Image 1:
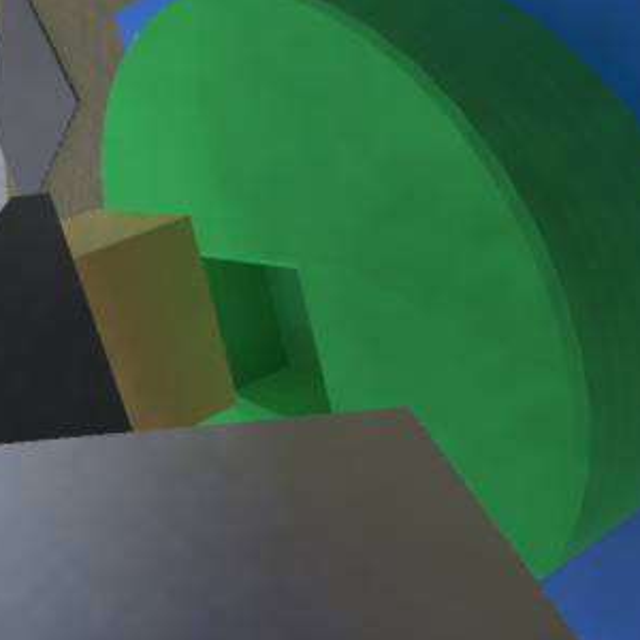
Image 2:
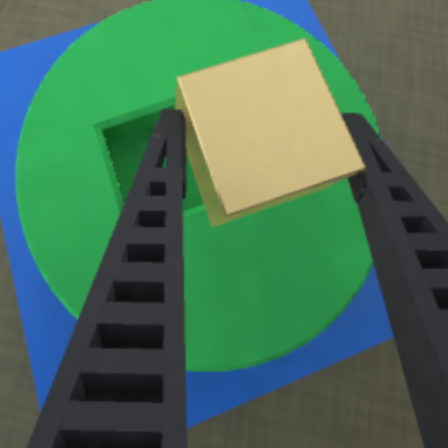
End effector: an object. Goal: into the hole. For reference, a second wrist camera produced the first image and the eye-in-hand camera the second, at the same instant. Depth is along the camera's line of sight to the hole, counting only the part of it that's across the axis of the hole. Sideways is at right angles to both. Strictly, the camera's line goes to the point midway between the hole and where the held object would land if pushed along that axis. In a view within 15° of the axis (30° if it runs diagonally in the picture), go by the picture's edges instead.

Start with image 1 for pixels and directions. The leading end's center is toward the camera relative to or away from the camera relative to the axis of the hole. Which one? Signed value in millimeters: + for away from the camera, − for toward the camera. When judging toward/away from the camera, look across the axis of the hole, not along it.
-16.3
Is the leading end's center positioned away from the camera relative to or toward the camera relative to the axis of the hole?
Toward
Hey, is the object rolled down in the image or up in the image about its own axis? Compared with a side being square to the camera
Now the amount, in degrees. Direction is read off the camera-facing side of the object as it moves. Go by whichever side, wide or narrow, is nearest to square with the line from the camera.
Down, 20°
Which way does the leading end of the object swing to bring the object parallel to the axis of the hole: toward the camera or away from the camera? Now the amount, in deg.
Toward, 1°
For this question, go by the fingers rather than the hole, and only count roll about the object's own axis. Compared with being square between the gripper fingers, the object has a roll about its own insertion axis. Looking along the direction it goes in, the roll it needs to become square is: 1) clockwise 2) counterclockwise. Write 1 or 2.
1
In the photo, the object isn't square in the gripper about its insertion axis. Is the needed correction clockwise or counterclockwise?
Clockwise
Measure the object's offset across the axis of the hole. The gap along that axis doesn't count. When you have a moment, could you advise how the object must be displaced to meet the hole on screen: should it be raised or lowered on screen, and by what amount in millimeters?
Lowered, 14.1 mm
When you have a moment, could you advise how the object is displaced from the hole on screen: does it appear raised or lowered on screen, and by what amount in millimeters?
Raised, 14.1 mm
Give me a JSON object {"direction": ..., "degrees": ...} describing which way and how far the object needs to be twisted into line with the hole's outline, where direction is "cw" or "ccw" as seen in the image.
{"direction": "ccw", "degrees": 2}
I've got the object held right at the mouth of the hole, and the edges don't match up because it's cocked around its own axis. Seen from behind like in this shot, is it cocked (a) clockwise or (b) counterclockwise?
a
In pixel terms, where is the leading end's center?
(161, 294)
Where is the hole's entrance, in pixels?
(252, 342)
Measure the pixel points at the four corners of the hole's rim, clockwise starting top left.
(187, 258), (290, 272), (332, 447), (223, 396)
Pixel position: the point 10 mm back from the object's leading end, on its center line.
(112, 315)
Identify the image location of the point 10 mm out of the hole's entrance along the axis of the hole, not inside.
(211, 359)
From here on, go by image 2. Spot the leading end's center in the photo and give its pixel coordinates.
(245, 152)
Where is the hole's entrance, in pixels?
(165, 159)
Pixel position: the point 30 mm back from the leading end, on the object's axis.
(265, 125)
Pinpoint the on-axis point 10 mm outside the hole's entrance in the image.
(166, 151)
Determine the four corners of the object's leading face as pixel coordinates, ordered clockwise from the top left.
(176, 118), (275, 87), (318, 189), (212, 225)
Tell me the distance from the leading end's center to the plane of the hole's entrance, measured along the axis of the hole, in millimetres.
22.4 mm
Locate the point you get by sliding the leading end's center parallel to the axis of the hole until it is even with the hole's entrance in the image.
(234, 169)
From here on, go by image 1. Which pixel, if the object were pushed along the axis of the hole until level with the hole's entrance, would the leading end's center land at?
(263, 255)
